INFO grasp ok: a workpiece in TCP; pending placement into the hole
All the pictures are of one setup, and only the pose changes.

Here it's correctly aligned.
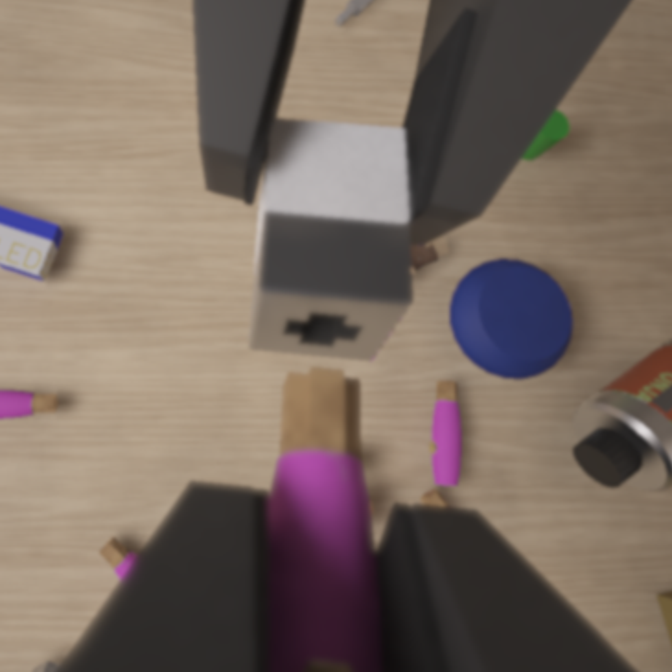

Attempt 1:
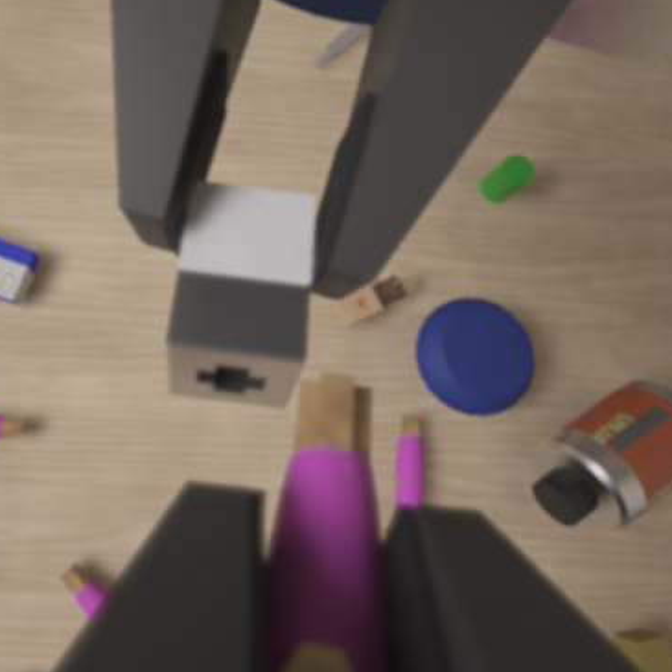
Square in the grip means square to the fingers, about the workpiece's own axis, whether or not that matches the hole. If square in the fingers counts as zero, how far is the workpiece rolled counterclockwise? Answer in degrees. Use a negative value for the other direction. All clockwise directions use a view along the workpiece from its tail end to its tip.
+7.3
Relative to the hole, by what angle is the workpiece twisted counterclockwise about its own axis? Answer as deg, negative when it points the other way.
+8.9
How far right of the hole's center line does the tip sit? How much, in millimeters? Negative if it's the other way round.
+12.0
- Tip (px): x=335, y=390
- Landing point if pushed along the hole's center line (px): x=335, y=376
